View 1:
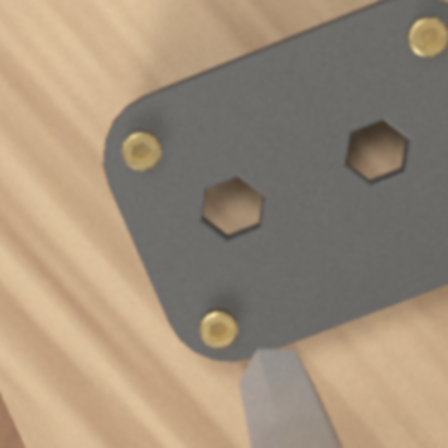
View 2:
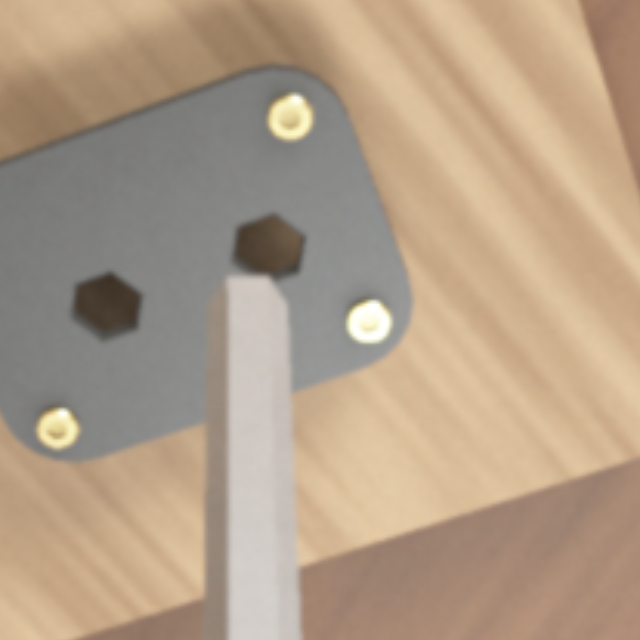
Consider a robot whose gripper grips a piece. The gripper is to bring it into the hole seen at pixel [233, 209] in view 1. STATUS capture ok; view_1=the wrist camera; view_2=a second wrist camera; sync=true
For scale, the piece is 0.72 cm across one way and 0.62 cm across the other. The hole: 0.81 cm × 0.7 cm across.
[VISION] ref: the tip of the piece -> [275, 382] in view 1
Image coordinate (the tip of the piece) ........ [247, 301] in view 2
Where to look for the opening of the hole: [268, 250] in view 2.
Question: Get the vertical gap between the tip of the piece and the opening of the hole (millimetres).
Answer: 29 mm
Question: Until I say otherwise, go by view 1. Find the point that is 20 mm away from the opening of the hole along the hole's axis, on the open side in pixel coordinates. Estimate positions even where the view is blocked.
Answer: [244, 275]
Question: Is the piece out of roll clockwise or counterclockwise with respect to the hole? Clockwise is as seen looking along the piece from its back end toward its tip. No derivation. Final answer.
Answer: Clockwise
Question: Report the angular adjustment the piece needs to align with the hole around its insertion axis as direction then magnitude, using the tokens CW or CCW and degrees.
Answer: CCW 22
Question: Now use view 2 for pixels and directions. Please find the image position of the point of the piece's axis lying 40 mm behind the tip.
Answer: [251, 632]
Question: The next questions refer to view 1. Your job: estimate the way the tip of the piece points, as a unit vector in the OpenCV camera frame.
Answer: [0.04, 0.08, 1.00]
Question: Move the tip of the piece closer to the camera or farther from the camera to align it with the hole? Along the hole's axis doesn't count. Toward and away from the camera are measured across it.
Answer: Closer
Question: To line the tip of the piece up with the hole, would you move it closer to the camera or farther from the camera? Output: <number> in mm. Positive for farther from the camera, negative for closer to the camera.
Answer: -7
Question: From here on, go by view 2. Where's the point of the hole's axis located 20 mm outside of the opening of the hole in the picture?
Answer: [270, 328]
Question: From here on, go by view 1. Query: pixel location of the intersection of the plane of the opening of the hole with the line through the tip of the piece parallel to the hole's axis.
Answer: [253, 263]
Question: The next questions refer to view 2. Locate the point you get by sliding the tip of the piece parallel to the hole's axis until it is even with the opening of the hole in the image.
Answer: [246, 188]
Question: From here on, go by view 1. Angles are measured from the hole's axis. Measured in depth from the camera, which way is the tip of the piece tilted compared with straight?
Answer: Away from the camera
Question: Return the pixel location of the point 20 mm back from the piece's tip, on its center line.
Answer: [296, 444]
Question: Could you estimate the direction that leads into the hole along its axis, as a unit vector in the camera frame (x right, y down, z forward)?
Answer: [0.02, -0.17, 0.99]
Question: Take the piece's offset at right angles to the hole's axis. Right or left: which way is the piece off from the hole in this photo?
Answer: It's off to the right.
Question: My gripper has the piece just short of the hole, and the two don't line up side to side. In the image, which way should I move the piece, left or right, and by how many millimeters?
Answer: Left, 1 mm
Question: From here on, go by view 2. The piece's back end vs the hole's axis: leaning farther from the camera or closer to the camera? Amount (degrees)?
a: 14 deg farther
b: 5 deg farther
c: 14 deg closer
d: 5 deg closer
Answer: a
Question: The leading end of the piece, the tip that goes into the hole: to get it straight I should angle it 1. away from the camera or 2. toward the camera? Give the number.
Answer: 1
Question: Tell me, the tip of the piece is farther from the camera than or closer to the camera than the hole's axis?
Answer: Closer
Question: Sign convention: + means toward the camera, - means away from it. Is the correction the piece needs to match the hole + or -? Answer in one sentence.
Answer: The correction is -.
